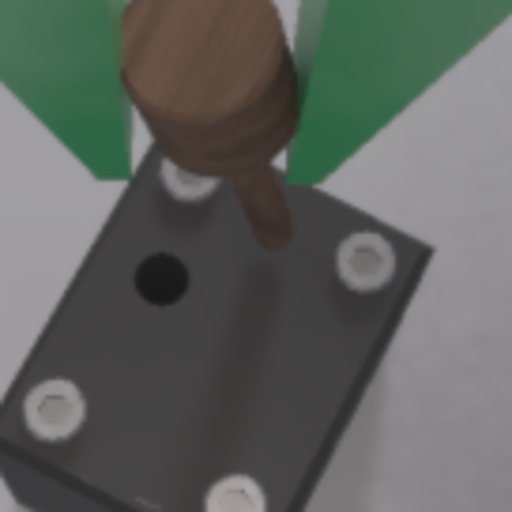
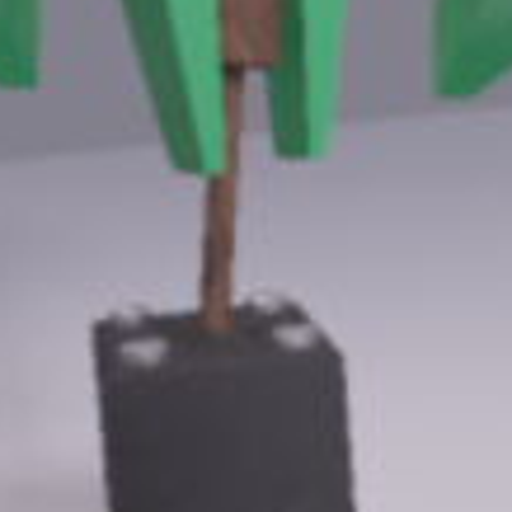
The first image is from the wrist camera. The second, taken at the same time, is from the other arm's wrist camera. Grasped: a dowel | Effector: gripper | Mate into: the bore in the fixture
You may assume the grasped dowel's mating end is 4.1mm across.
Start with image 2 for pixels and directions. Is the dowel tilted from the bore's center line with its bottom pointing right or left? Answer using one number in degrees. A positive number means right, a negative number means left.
-7.8

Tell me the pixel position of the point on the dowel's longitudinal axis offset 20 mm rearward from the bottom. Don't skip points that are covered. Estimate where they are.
(222, 177)

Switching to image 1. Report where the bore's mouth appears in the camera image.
(162, 279)

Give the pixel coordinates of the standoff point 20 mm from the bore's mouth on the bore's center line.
(159, 217)

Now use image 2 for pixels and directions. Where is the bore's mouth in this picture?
(264, 330)

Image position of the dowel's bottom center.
(213, 332)

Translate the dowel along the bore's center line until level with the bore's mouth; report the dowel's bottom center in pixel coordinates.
(214, 349)

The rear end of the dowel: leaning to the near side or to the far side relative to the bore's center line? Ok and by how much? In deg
5.6° to the far side

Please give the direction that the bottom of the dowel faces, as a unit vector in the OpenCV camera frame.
[-0.06, 1.00, 0.01]

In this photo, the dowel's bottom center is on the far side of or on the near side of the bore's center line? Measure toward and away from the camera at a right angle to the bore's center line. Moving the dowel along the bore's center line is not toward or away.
near side

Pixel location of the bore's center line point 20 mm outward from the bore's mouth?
(252, 182)

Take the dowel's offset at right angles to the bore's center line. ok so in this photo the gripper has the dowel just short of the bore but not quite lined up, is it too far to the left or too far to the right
too far to the left

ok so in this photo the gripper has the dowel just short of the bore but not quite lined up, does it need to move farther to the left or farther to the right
farther to the right

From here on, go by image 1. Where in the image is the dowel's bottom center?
(275, 230)

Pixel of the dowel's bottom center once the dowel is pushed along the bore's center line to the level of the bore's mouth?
(274, 237)

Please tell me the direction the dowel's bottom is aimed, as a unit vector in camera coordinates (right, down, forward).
[0.11, 0.27, 0.96]

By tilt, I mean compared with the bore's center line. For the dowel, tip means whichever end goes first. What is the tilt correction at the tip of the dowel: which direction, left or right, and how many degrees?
Left, 9.6°

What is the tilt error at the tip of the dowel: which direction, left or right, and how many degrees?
Right, 9.6°
